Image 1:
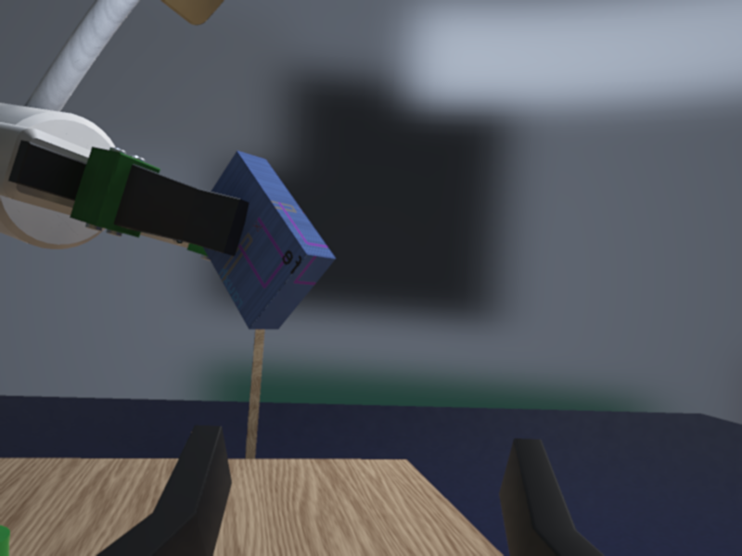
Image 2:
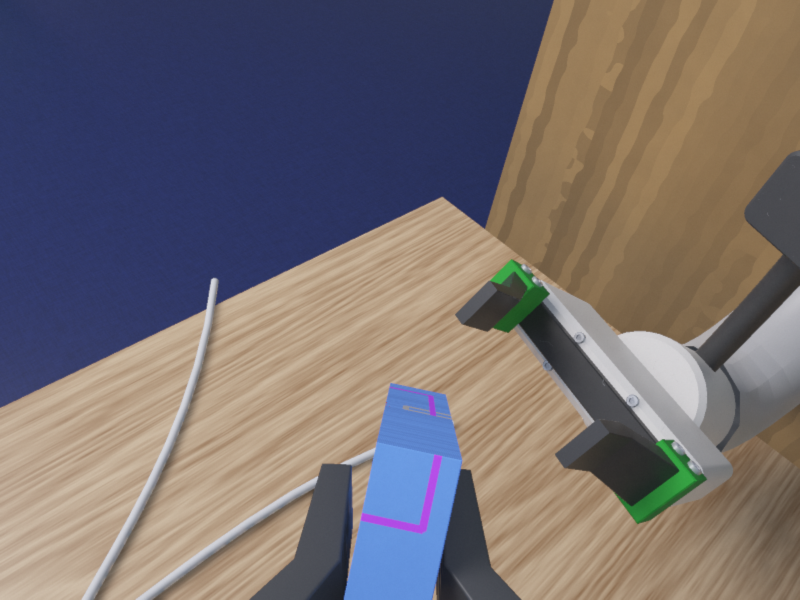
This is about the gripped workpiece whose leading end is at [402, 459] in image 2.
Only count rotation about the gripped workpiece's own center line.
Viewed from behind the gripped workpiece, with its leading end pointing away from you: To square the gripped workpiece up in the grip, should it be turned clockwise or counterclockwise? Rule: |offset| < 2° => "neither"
Counterclockwise
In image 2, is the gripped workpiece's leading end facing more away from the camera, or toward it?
Away
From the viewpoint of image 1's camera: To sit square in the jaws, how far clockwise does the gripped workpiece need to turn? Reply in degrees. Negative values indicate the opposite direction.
+9
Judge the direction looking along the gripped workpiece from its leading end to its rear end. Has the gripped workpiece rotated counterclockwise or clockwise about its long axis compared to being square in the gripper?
Counterclockwise
